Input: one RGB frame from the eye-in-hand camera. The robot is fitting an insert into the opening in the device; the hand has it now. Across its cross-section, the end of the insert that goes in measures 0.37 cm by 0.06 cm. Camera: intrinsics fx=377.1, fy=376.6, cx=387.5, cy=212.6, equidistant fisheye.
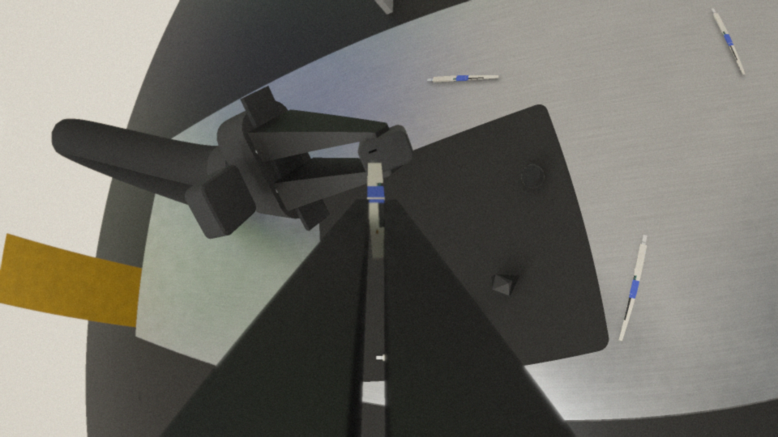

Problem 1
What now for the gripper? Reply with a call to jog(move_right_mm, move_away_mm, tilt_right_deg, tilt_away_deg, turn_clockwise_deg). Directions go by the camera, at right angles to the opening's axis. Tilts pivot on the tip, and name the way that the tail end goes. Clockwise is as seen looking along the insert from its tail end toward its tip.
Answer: jog(-1.1, -2.3, -1, 1, -22)

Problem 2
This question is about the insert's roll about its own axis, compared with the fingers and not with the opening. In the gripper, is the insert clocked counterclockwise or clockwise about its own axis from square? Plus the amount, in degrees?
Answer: Can't tell exactly from this view: probably between 17° clockwise and 18° counterclockwise. I'd look again from closer, or from another side.

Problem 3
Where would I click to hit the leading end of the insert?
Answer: (374, 160)

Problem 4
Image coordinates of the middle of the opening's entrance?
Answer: (372, 151)

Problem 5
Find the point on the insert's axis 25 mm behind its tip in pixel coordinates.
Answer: (375, 177)

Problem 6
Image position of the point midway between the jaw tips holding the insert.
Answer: (376, 215)

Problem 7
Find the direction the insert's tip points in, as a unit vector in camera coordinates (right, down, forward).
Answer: [-0.04, -0.41, 0.91]

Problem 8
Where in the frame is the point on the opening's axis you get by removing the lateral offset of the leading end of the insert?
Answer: (372, 156)

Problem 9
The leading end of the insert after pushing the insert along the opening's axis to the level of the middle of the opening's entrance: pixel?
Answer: (374, 155)

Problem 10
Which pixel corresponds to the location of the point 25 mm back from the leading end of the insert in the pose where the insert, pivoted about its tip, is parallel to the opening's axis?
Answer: (373, 178)
